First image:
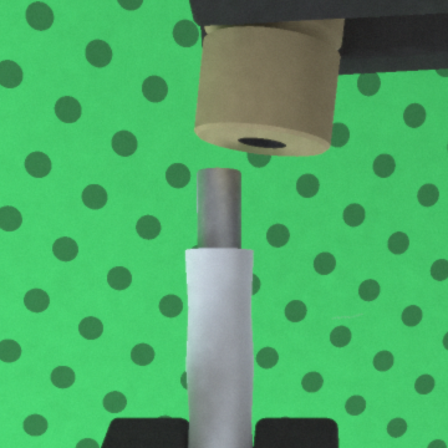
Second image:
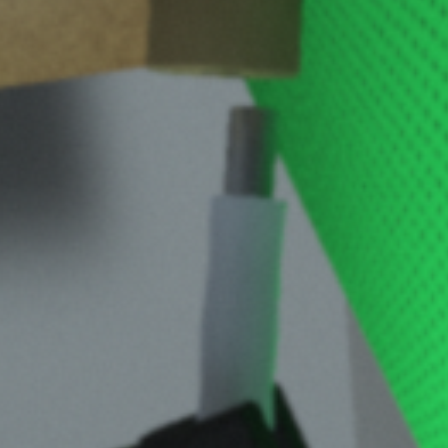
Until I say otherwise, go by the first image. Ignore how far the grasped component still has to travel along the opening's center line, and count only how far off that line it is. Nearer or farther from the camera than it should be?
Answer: farther
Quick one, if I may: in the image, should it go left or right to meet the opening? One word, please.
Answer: right
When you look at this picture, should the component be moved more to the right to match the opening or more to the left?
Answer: right
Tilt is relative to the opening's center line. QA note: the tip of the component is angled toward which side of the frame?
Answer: Left
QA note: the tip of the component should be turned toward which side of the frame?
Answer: Right
